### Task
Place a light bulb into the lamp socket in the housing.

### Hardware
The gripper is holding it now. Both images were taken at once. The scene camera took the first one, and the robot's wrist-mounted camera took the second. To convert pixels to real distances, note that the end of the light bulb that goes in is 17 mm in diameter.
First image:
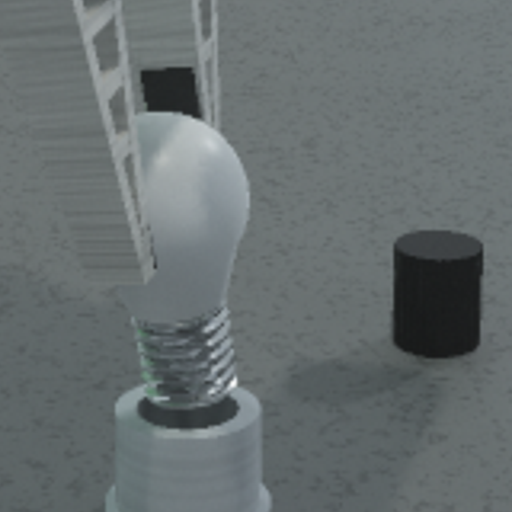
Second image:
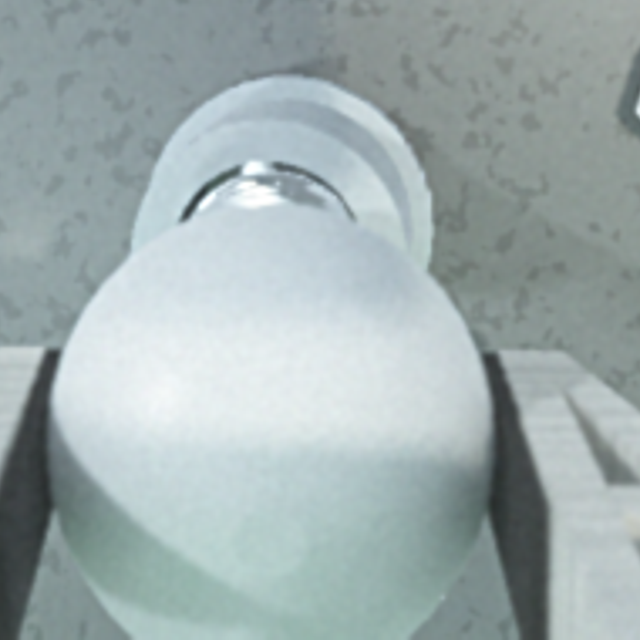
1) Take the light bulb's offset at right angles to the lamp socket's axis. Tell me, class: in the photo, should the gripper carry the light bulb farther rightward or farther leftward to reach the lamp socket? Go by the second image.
It should carry it farther leftward.
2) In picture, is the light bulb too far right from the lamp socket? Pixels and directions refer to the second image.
Yes
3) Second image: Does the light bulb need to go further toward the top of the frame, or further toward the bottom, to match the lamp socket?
Further toward the bottom
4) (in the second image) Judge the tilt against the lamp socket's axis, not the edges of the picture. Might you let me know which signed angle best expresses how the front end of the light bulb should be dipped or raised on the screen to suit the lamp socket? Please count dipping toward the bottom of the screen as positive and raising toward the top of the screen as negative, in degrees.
+7°
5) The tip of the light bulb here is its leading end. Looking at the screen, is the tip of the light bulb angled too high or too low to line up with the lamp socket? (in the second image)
Too high
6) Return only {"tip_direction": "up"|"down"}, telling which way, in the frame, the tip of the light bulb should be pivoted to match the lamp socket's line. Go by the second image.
{"tip_direction": "down"}
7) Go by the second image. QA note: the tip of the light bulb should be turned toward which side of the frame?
Right
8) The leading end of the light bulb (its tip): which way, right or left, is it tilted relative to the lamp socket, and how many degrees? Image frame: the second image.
Left, 6°
